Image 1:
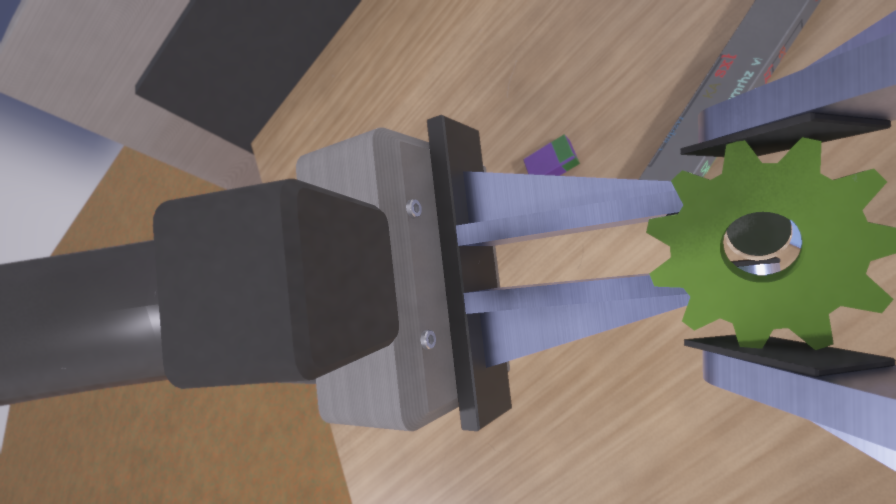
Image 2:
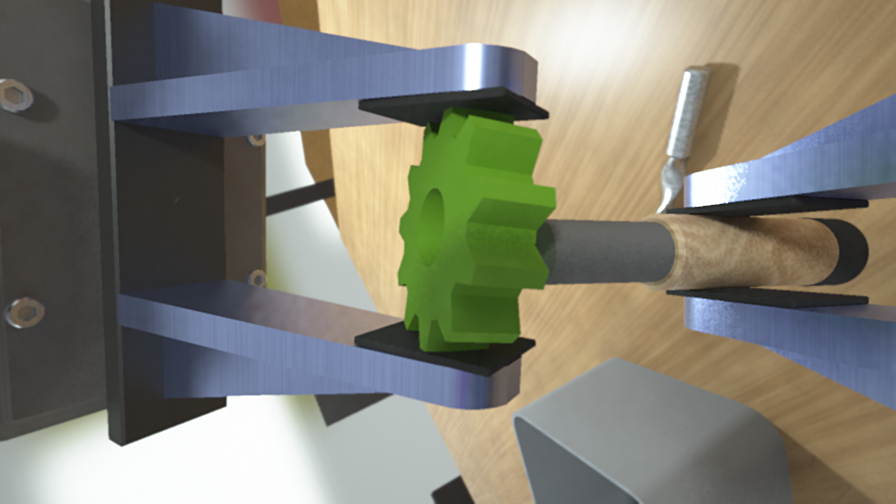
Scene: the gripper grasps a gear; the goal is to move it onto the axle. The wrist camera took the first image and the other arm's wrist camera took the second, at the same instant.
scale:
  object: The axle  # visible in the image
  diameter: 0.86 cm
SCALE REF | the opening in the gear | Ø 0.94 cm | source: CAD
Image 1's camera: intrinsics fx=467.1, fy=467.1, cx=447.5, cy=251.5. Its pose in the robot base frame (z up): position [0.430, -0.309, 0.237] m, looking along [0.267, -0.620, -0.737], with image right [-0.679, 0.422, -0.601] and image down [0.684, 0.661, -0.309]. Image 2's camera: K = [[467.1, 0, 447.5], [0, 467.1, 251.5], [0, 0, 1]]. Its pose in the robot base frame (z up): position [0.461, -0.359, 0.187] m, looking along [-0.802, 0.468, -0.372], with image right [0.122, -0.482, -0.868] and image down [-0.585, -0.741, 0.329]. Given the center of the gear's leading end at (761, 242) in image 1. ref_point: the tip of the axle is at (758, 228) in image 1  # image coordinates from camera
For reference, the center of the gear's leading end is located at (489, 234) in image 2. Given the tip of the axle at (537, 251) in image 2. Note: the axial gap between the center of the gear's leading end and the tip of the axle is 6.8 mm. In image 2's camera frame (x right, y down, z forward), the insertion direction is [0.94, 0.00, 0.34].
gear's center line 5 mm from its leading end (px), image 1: (760, 245)
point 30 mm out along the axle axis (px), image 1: (760, 220)
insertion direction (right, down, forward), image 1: [0.55, -0.01, 0.84]
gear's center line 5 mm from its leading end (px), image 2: (452, 229)
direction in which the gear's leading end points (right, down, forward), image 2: [0.93, 0.09, 0.36]
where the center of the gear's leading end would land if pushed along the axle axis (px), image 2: (537, 234)
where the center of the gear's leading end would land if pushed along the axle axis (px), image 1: (760, 242)
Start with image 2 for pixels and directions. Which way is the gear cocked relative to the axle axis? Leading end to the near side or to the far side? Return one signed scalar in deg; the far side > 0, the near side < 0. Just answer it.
1
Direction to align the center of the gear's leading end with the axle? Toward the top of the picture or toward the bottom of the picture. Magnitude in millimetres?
down, 2.2 mm
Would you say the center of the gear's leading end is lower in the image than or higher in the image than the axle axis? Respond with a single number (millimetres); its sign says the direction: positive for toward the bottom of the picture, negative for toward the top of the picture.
-2.2
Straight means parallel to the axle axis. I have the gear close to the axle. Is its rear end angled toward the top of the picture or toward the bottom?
Top
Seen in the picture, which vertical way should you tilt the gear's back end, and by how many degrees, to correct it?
Down, 5°
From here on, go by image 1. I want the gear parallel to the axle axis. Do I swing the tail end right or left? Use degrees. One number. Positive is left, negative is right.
-1
